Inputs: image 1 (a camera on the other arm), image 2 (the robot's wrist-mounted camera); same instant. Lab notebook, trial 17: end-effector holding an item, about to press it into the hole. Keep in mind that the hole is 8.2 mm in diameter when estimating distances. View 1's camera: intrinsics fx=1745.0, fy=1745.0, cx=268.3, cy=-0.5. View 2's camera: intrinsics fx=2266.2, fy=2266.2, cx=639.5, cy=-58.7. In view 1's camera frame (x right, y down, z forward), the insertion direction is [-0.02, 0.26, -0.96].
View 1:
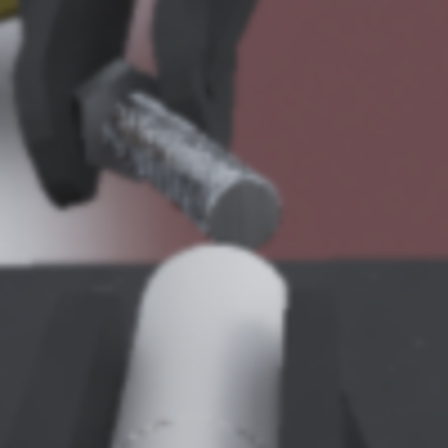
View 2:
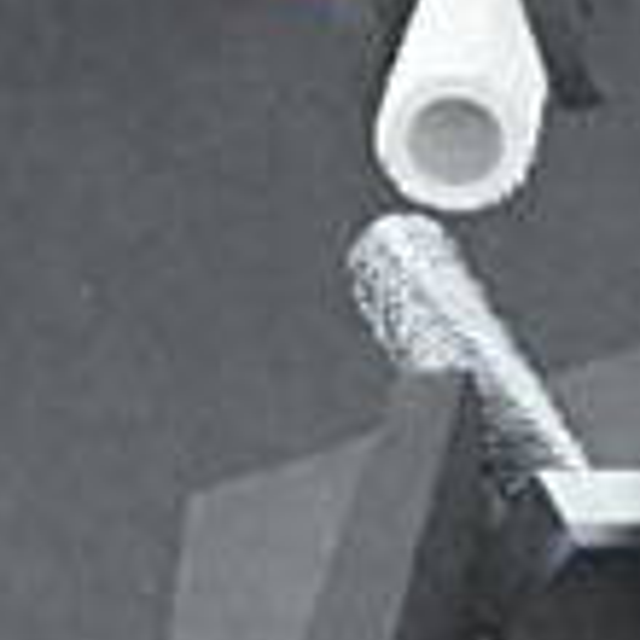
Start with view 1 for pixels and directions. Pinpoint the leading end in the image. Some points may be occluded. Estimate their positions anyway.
(244, 215)

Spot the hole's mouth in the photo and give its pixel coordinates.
(217, 313)

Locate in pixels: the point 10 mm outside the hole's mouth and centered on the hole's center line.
(222, 265)

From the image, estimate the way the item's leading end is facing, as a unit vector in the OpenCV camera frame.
[0.33, 0.14, -0.93]

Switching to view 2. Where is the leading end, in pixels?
(401, 262)

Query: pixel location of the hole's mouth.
(455, 142)

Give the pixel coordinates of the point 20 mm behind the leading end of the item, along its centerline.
(475, 392)

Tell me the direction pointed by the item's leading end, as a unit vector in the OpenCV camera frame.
[-0.34, -0.30, 0.89]

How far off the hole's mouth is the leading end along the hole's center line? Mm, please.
20.9 mm

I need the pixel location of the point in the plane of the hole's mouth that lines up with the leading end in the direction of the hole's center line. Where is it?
(435, 143)

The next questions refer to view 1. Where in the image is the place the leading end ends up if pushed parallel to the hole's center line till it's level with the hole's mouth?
(235, 309)

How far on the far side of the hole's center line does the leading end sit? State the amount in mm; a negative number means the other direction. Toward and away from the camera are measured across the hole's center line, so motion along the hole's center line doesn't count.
-0.6

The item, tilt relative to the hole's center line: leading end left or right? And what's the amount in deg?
20 degrees right

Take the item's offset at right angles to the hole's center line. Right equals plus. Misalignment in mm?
1.5 mm

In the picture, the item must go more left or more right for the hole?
More left

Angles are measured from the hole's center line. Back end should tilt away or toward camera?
toward

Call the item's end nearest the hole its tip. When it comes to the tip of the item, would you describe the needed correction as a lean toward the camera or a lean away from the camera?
Away

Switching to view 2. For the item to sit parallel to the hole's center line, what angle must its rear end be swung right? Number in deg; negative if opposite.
-21

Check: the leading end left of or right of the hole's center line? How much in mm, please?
1.5 mm left
